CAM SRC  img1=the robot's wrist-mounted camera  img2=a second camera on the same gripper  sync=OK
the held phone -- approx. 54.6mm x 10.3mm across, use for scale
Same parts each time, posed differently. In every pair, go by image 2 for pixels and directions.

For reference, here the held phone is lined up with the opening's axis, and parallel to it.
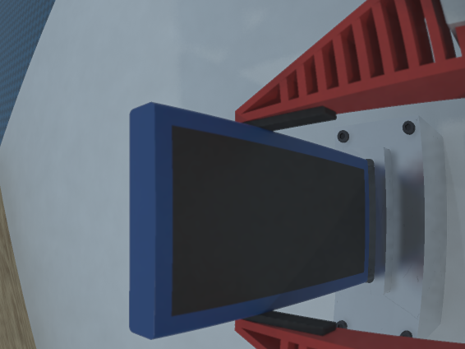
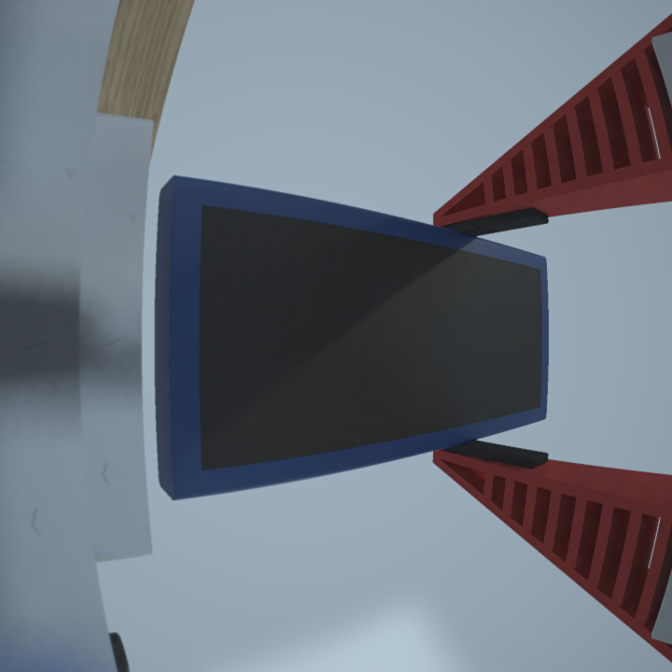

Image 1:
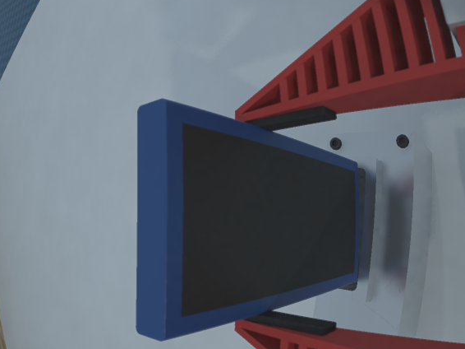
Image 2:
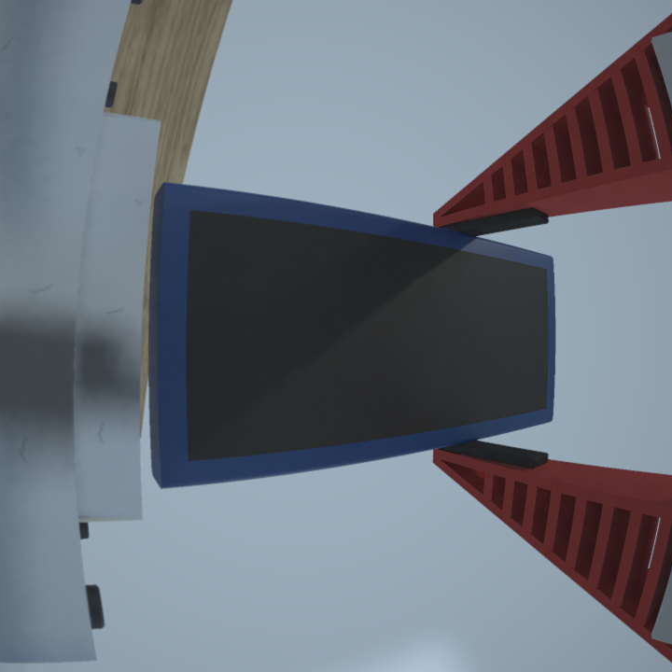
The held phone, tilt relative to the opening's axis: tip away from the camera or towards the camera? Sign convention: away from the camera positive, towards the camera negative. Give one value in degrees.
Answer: -0.2
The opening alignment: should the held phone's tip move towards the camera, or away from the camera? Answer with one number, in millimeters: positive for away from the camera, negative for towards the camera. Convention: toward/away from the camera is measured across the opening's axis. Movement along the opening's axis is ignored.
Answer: 0
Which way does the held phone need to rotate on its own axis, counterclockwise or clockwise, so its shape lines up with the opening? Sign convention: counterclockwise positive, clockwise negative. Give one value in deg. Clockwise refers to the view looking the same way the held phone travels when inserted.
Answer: -3.4
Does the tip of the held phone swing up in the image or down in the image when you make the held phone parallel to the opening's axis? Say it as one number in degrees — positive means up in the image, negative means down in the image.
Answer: 2.2
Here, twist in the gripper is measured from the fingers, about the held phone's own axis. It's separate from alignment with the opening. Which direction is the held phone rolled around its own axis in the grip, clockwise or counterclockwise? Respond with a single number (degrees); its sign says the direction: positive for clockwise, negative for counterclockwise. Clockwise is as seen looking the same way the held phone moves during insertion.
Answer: 0.1
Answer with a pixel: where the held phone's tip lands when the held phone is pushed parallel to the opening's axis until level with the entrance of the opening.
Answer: [132, 334]

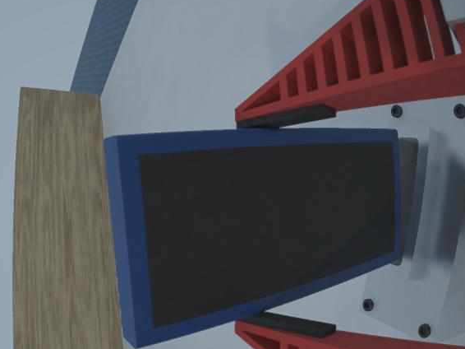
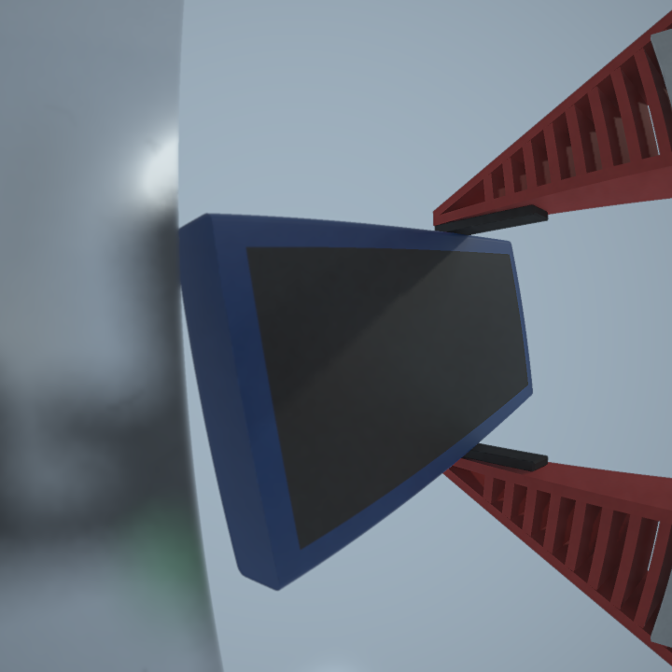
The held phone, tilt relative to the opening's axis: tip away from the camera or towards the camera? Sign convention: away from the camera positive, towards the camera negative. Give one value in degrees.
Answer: 3.6
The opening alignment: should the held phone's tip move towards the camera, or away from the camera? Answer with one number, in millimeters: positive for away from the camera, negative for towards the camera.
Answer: 2
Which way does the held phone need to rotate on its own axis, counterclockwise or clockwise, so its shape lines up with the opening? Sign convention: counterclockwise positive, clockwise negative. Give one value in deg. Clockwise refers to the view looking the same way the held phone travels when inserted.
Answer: -4.4
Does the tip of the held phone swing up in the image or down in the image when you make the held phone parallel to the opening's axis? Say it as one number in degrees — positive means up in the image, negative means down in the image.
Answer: 10.0
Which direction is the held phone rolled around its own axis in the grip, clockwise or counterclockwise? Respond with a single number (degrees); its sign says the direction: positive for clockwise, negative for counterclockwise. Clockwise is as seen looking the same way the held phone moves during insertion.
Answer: 5.7
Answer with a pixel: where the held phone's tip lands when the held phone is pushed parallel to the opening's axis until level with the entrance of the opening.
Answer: [143, 420]

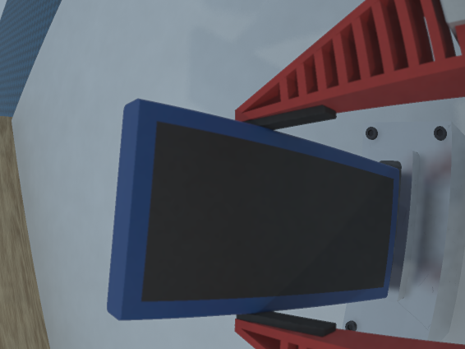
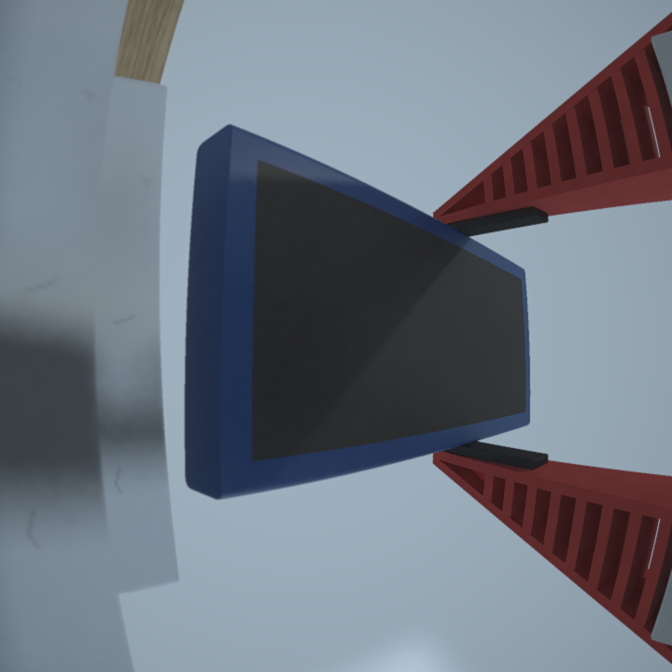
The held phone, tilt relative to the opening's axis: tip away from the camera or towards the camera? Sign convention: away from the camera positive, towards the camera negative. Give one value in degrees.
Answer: -8.7
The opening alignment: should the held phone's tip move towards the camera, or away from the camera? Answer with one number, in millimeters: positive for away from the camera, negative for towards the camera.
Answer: 3
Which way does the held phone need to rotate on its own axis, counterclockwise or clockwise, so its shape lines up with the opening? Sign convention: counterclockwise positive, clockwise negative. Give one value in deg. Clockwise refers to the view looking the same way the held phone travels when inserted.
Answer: -2.4
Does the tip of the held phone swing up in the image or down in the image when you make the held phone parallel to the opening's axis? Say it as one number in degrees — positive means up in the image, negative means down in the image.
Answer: -4.0
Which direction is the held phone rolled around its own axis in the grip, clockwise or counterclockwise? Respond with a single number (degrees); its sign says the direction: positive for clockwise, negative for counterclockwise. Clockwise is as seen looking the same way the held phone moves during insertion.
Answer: 3.7
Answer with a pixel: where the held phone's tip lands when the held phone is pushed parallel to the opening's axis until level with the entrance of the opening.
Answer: [143, 300]
